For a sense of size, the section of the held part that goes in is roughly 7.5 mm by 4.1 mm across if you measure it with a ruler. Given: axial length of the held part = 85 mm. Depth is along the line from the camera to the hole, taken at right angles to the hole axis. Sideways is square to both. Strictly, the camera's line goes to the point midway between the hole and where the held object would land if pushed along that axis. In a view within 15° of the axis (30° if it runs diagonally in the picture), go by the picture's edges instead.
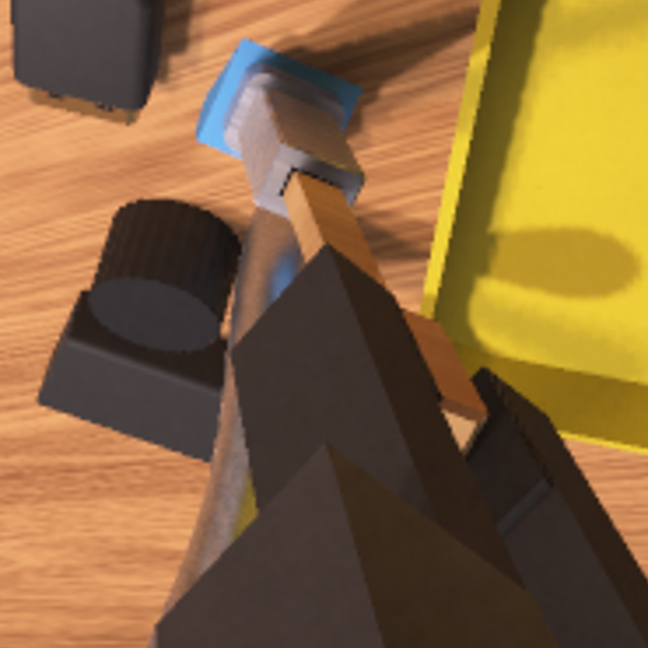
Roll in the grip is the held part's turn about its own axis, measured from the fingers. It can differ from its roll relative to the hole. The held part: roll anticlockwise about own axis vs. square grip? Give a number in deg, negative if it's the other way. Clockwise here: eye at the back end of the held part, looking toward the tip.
+16
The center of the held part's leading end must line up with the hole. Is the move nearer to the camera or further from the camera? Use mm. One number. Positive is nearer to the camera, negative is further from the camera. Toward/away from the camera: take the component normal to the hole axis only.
+0.1
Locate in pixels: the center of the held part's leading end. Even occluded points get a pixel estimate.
(311, 192)
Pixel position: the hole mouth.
(310, 190)
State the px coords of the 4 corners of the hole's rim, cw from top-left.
(292, 166), (341, 186), (328, 214), (279, 194)
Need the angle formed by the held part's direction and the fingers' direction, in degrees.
0°
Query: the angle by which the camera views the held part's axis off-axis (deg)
18°
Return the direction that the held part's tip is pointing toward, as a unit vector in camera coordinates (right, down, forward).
[0.00, -0.38, 0.92]
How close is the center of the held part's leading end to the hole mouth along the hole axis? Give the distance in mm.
0.6 mm
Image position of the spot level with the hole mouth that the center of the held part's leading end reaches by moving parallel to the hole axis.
(311, 191)
